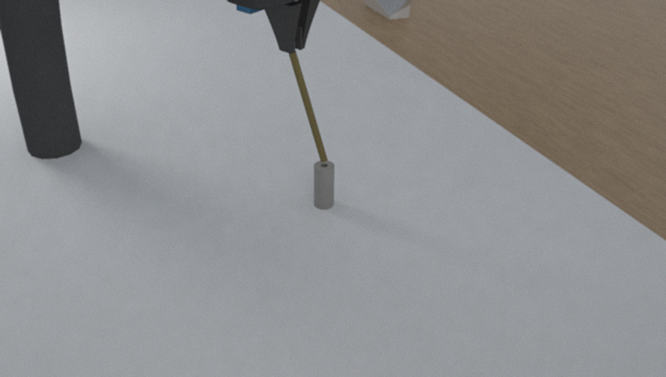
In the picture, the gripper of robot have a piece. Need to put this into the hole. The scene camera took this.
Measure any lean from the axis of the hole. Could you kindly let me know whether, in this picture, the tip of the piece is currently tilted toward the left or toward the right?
The tip is tilted toward the right.
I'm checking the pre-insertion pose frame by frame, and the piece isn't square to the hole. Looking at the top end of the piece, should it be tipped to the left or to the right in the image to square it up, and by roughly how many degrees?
To the right, about 15.8°
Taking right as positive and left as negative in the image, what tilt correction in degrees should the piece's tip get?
-15.8°
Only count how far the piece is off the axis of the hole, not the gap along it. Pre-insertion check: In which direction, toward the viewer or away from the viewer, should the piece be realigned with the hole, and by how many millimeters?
Away from the viewer, 2.8 mm
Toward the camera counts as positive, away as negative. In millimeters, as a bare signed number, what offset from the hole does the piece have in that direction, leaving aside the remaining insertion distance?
2.8
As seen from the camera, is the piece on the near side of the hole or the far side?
near
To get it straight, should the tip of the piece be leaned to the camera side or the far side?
Lean it 9.3° to the far side.
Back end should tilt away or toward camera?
toward
